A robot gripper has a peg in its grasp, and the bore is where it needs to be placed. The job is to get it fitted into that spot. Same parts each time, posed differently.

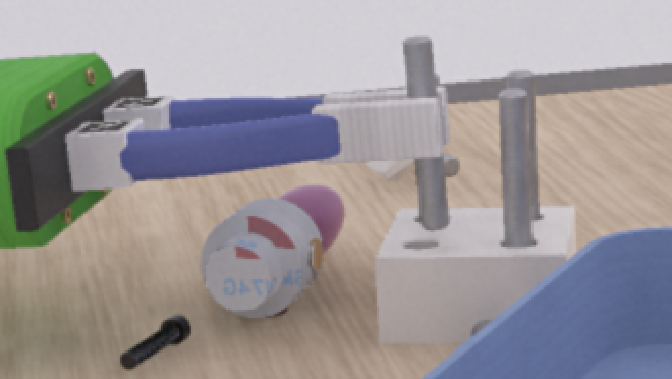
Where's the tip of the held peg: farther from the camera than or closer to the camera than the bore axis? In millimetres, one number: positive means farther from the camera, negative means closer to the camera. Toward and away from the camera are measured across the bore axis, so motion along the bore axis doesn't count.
0

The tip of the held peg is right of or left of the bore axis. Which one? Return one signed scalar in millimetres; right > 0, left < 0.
+4
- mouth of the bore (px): (421, 243)
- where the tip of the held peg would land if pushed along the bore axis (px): (436, 243)
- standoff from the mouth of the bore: 4 mm

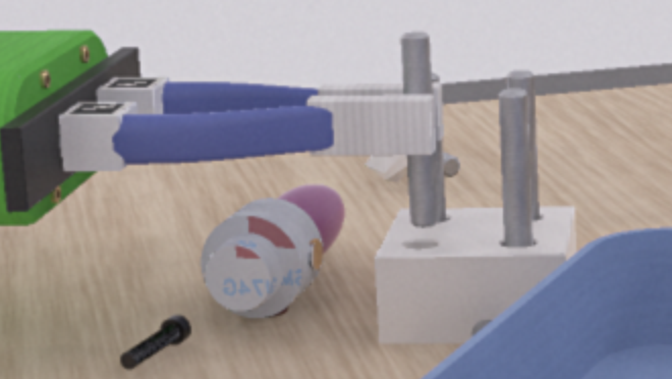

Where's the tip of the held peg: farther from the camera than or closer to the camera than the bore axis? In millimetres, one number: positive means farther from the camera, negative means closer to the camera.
-1

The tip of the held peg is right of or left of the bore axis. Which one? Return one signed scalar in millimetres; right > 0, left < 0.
+1
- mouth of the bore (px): (421, 243)
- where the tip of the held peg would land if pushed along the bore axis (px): (425, 244)
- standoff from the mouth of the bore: 5 mm

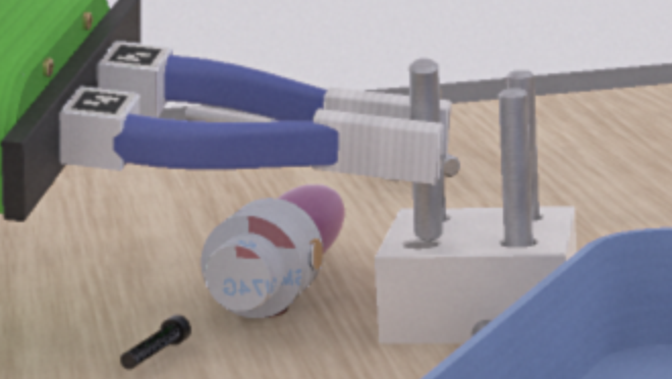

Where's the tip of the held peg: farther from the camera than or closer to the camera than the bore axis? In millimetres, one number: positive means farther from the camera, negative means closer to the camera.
0

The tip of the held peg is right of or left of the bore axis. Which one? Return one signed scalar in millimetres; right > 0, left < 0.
+2
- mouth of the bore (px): (421, 243)
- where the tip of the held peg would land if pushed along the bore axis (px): (428, 243)
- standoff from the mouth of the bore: 2 mm

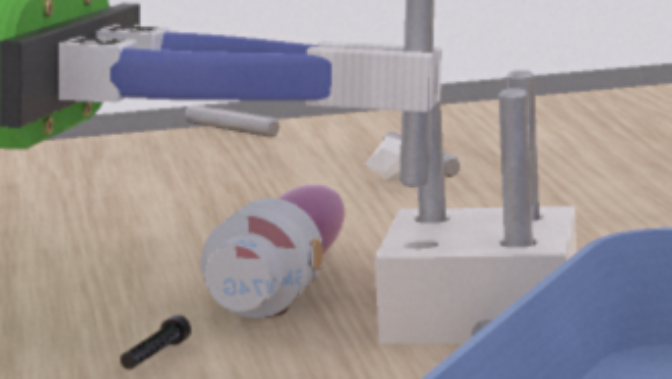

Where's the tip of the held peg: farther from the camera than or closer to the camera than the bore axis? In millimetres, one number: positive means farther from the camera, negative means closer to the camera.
+2

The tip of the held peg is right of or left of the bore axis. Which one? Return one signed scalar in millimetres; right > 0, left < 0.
-1
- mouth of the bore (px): (421, 243)
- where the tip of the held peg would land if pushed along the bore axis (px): (416, 242)
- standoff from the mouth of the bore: 16 mm

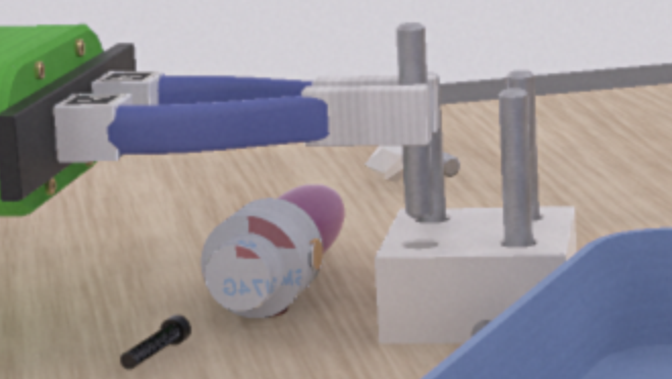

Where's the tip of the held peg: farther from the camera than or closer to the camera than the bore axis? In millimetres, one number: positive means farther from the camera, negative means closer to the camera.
0

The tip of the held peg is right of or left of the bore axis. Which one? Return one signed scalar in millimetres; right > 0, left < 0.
0
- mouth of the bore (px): (421, 243)
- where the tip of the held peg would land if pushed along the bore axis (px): (421, 243)
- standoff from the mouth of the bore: 8 mm

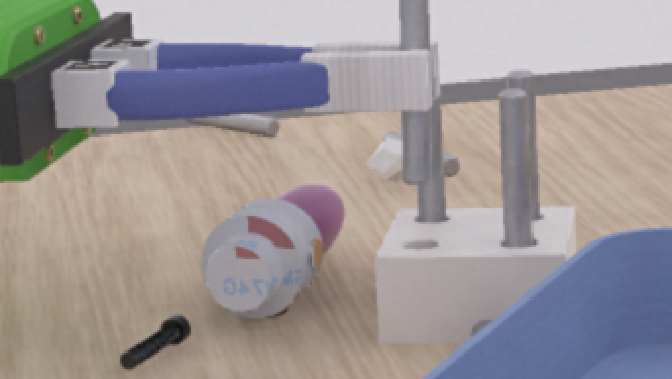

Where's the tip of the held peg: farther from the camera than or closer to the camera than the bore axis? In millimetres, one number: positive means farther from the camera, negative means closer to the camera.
-4

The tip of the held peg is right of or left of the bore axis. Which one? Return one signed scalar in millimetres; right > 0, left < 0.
0
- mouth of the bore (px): (421, 243)
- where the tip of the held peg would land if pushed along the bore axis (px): (420, 247)
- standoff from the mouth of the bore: 18 mm

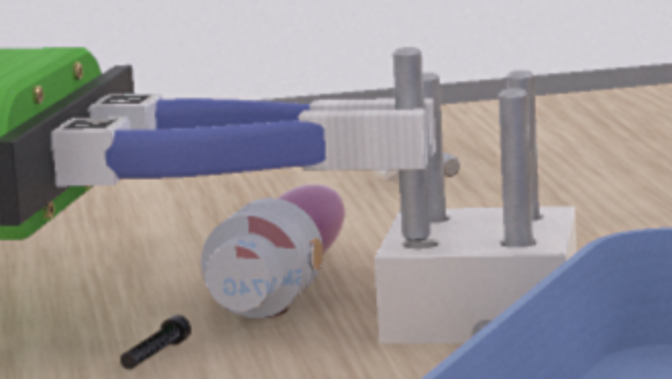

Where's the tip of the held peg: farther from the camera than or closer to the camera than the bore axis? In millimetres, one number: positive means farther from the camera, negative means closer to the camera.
+1

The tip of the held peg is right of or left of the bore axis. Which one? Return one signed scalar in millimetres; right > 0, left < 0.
-1
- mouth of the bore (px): (421, 243)
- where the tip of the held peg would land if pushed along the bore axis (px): (416, 242)
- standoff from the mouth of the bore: 1 mm

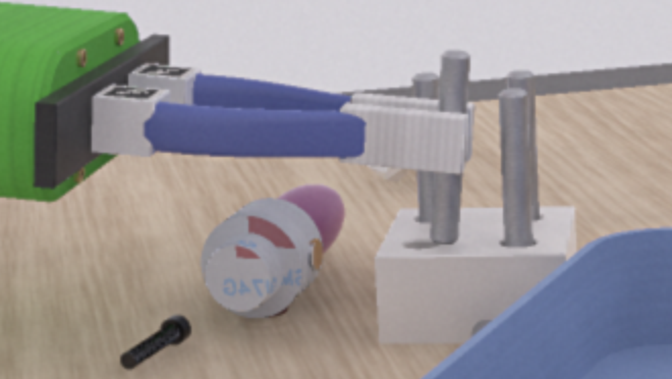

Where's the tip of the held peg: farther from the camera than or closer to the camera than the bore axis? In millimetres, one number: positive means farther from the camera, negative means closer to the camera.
-1

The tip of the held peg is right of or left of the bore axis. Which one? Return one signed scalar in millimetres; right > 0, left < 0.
+6
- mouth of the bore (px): (421, 243)
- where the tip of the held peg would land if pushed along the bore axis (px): (443, 243)
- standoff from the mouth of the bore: 0 mm
